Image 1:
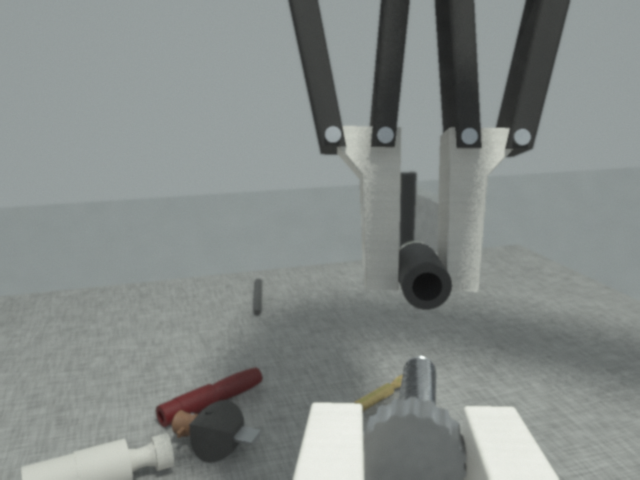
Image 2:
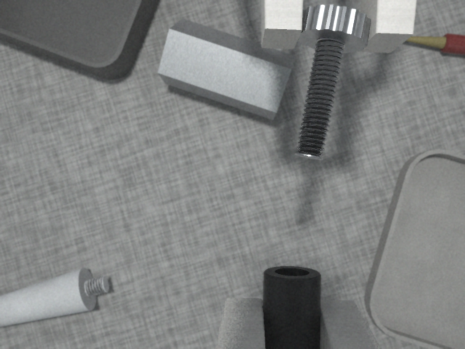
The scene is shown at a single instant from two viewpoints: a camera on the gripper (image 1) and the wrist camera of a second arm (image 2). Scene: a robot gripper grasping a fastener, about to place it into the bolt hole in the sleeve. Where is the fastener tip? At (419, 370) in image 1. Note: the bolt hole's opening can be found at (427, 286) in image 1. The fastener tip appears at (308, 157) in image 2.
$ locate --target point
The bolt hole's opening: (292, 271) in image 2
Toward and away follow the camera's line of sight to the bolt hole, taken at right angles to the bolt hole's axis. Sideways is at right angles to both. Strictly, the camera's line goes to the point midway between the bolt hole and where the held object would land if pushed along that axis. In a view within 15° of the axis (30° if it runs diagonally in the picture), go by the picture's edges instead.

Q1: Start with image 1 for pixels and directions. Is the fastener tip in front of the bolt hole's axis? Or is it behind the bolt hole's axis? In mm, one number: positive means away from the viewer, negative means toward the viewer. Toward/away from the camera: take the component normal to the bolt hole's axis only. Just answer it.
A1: 9.0

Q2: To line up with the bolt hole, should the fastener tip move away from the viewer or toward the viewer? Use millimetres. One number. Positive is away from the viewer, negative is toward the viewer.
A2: -9.0

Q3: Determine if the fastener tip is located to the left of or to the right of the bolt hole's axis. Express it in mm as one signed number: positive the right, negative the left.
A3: -9.6

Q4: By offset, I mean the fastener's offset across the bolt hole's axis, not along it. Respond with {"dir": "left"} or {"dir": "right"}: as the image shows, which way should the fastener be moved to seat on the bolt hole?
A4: {"dir": "right"}
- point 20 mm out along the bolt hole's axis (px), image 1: (439, 311)
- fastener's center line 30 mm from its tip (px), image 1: (413, 438)
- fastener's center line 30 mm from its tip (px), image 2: (329, 48)
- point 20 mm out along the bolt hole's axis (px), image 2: (293, 190)
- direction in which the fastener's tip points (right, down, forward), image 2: [-0.18, 0.98, 0.01]
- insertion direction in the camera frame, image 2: [-0.01, 1.00, 0.01]
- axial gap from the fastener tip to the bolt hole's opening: 28.4 mm
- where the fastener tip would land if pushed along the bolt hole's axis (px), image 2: (307, 262)
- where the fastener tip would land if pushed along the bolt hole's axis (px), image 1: (406, 326)

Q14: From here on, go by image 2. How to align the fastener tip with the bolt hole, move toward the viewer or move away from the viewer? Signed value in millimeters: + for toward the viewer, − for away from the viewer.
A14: 12.5

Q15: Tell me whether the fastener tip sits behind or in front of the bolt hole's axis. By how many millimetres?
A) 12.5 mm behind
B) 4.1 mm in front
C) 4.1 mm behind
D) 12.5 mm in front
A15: A
